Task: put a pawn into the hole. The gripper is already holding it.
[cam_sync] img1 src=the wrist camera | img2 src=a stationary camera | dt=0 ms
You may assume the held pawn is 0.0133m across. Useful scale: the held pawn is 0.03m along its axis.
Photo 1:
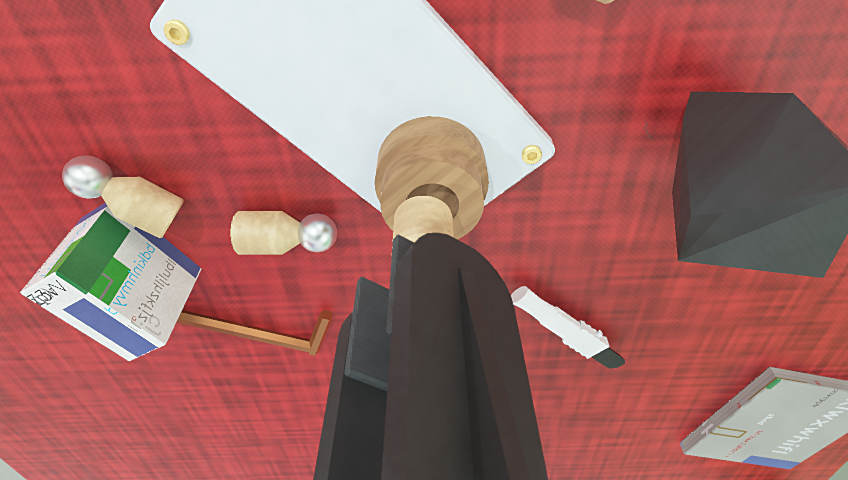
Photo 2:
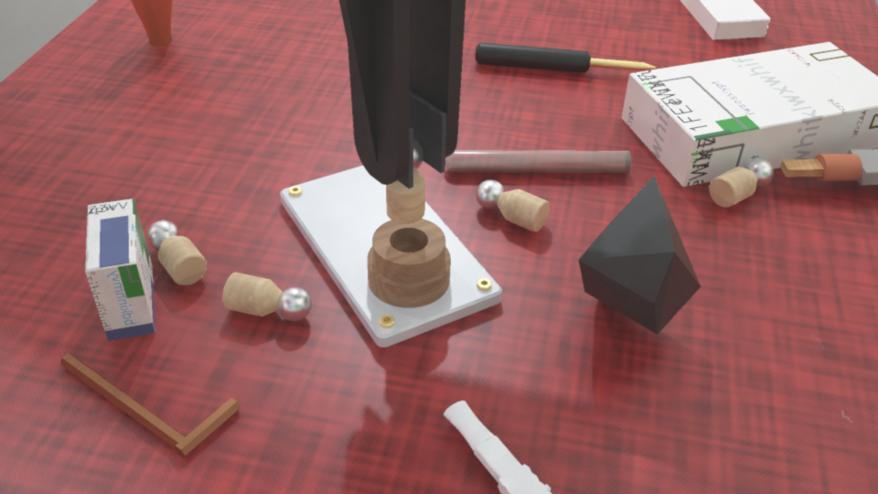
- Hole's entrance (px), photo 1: x=432, y=206
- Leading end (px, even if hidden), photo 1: x=423, y=218
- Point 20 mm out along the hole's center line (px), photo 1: x=433, y=261
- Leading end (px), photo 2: x=405, y=212
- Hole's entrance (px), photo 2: x=408, y=239
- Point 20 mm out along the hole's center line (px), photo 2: x=408, y=194
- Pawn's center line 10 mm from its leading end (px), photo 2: x=405, y=189
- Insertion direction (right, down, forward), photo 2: [-0.02, 0.76, 0.65]
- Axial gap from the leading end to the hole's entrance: 9.0 mm
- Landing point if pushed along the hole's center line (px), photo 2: x=405, y=232
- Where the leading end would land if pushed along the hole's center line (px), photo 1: x=423, y=195
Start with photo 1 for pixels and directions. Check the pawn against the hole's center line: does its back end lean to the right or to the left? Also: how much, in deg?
0°
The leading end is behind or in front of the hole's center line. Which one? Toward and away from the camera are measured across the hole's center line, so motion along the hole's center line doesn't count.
In front
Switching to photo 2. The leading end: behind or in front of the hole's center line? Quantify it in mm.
Behind, 3.8 mm
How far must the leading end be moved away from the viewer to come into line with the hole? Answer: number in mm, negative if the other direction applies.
-3.8
